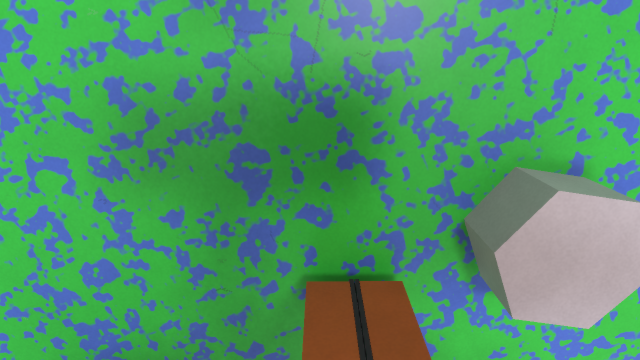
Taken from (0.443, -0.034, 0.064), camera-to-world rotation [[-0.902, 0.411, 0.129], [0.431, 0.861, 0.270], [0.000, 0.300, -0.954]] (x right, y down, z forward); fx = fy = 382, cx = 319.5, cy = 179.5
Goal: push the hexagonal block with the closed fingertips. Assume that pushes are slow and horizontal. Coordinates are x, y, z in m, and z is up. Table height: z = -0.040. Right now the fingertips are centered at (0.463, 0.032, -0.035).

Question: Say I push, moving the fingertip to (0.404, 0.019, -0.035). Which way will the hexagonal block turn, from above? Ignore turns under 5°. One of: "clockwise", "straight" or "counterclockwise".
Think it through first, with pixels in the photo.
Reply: The push goes from (353, 297) to (531, 180).
In the photo, it goes mostly right.
The center of mass is at (550, 244). Projected to the push's height, it's at (539, 235).
The push's line passes above the center of mass.
Pushing right, above the center of mass, turns it clockwise.
Answer: clockwise

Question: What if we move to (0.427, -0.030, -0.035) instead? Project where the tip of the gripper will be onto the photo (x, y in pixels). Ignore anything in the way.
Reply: (386, 44)
